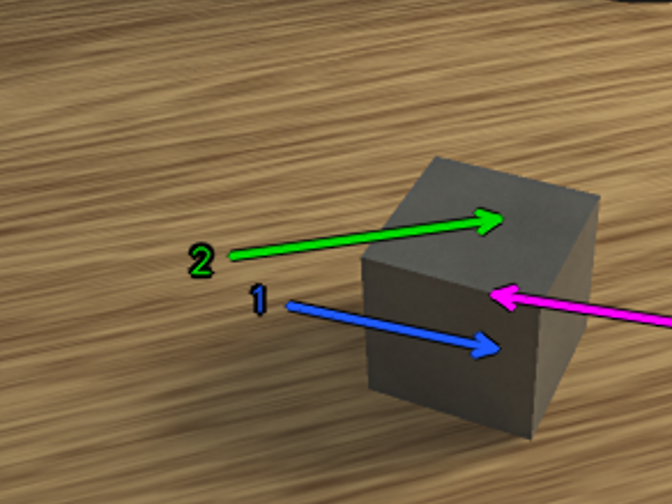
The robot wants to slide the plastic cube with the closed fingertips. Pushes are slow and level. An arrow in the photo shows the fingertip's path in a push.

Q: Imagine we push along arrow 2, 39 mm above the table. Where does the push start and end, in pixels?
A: From (232, 256) to (498, 219)

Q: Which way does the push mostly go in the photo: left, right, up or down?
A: right

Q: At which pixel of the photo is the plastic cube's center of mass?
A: (482, 294)

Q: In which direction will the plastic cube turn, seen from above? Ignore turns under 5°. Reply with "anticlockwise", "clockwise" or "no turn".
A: clockwise
